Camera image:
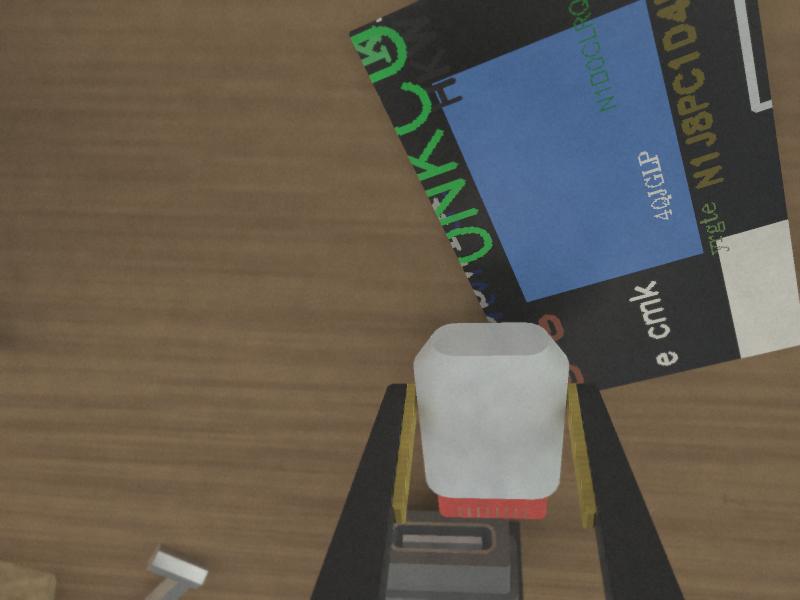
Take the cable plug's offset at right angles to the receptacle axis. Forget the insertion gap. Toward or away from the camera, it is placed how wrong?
Too much toward the camera
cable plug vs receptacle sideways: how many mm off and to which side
11.6 mm, right
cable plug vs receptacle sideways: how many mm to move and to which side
11.6 mm, left
